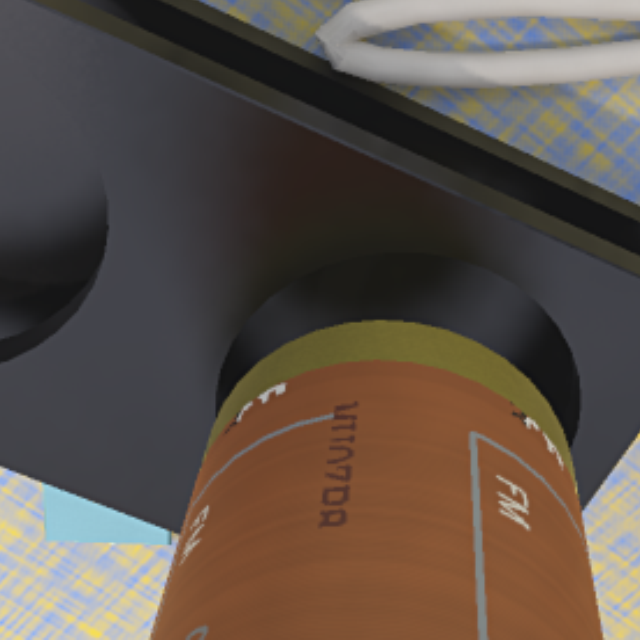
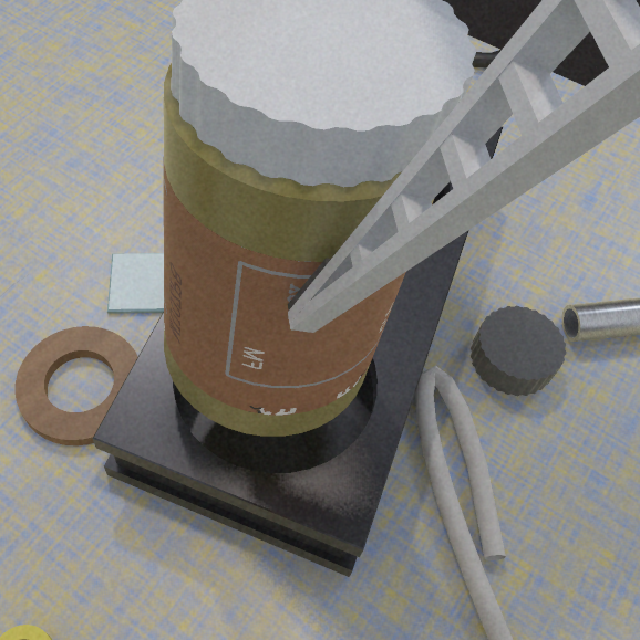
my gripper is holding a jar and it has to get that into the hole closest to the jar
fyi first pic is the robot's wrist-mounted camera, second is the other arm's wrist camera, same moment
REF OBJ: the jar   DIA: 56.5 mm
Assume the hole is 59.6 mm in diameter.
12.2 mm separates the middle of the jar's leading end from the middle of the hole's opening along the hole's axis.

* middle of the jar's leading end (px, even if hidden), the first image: (388, 476)
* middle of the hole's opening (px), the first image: (398, 411)
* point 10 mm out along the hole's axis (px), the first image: (401, 451)
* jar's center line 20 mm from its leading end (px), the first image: (383, 563)
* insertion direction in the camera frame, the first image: [-0.01, -0.38, 0.92]
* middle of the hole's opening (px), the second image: (274, 375)
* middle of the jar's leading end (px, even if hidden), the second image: (265, 349)
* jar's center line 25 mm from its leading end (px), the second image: (275, 294)
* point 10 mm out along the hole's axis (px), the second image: (276, 359)
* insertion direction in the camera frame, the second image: [0.00, 0.54, 0.84]
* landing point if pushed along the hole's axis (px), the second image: (264, 369)
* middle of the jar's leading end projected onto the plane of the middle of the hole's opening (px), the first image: (384, 426)

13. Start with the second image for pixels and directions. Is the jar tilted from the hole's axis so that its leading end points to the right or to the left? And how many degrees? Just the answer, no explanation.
4° left

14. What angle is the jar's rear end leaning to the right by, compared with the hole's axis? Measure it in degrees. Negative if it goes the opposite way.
4

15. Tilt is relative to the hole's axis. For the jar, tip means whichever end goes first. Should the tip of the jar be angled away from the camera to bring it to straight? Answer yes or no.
yes

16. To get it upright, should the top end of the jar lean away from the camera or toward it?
toward

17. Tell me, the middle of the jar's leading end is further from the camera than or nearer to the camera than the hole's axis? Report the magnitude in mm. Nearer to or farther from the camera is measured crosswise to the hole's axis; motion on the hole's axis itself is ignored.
2 mm further

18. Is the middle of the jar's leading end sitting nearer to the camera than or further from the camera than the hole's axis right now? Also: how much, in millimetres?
2 mm further

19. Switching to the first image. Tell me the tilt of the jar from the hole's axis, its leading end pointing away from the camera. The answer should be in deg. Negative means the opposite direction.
5

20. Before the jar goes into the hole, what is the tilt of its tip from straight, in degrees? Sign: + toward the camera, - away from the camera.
-5°
